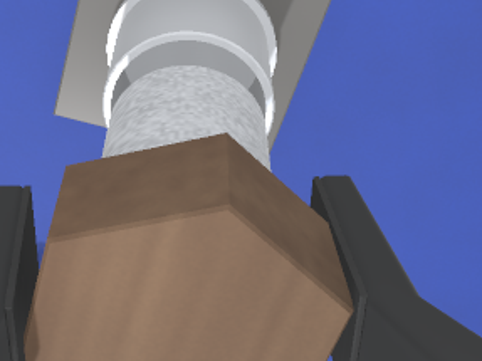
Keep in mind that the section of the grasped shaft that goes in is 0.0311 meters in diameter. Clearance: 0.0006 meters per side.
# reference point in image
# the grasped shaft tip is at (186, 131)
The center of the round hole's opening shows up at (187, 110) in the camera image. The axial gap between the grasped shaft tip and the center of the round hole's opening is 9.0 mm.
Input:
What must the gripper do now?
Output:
It's lined up and straight, so slide it straight in.
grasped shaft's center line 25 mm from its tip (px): (183, 208)
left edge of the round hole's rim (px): (110, 106)
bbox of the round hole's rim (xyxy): [110, 40, 265, 173]
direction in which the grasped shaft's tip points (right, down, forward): [0.07, -0.52, 0.85]
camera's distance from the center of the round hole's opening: 17.1 cm
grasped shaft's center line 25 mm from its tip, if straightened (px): (182, 208)
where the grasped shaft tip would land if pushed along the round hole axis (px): (188, 108)
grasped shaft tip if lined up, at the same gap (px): (186, 133)
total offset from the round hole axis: 0 mm
